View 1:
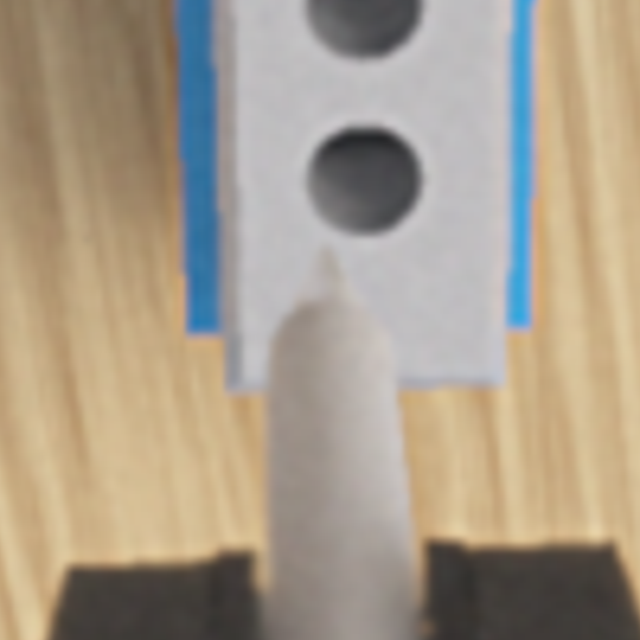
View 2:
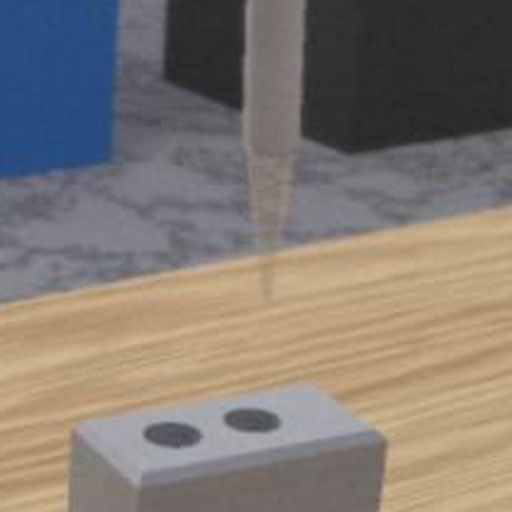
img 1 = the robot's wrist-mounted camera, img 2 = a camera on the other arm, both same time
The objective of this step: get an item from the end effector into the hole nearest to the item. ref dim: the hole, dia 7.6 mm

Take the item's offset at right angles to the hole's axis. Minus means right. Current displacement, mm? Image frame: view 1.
2.6 mm
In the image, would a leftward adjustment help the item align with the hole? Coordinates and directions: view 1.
No
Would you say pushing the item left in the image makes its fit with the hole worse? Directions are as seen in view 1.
Yes
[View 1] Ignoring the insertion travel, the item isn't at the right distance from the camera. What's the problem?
It's too close to the camera.
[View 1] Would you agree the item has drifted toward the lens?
Yes
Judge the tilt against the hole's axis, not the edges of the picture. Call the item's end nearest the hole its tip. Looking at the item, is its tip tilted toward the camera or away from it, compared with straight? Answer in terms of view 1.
away
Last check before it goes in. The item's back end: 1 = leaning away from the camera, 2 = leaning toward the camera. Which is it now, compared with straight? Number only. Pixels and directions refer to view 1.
2
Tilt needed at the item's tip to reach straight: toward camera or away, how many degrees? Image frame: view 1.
Toward, 4°
